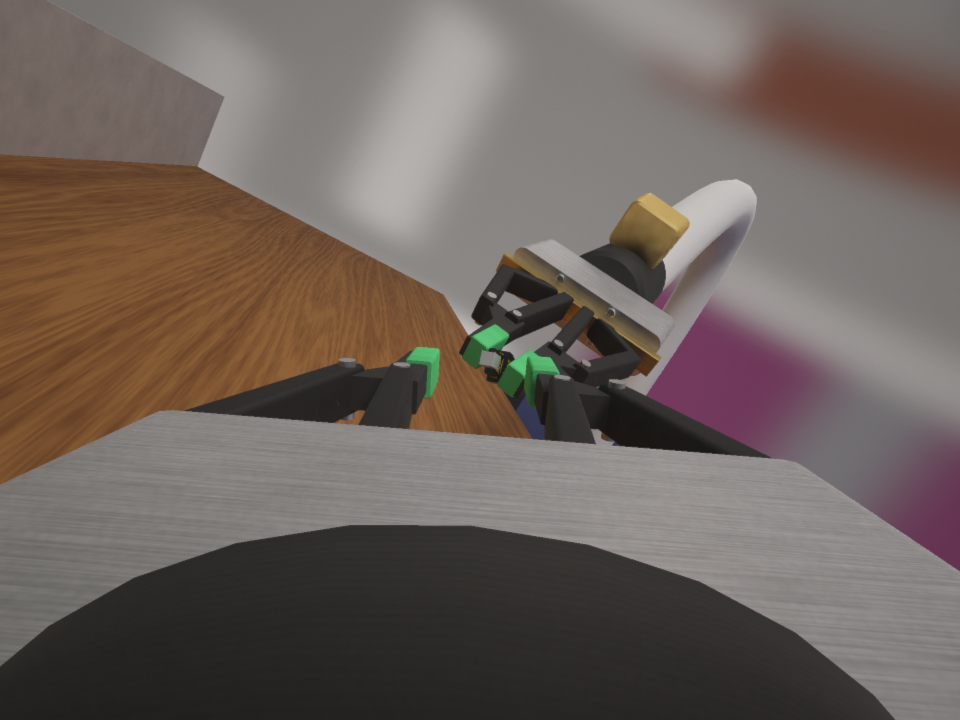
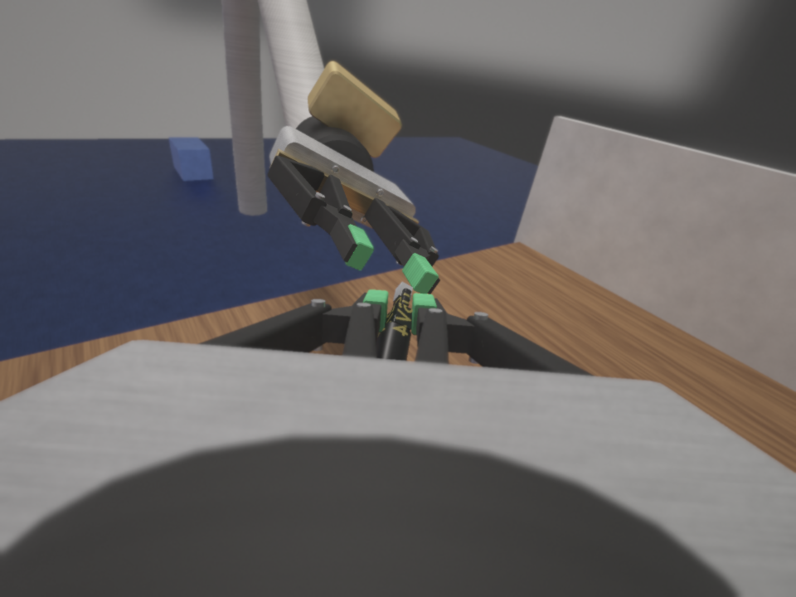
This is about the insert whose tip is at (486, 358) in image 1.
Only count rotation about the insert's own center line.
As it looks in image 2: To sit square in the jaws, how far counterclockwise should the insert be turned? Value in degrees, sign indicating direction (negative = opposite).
27
